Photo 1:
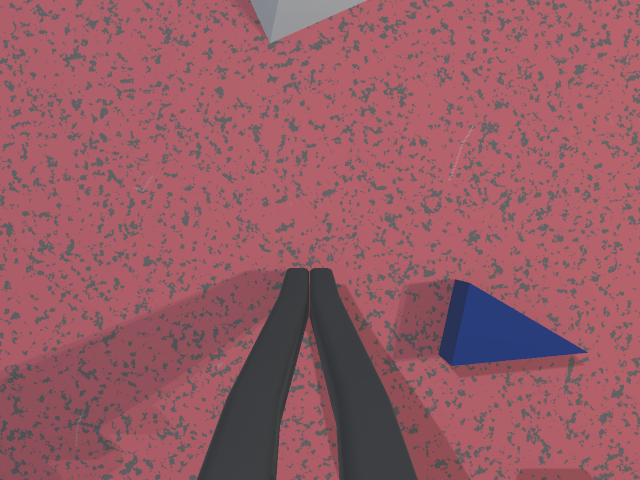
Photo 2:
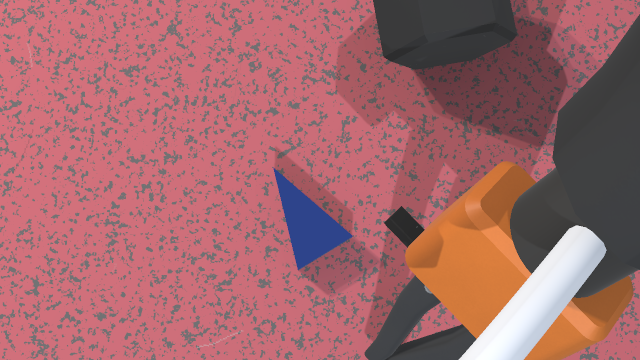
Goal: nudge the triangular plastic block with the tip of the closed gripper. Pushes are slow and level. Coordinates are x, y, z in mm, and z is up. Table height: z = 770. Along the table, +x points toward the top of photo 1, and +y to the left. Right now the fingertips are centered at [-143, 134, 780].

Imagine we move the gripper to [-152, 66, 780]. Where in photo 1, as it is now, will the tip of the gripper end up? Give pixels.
[479, 302]

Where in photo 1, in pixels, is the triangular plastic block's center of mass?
[494, 329]

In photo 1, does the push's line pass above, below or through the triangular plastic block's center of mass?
Above it

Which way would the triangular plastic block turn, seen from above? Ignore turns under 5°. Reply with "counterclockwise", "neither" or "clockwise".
clockwise
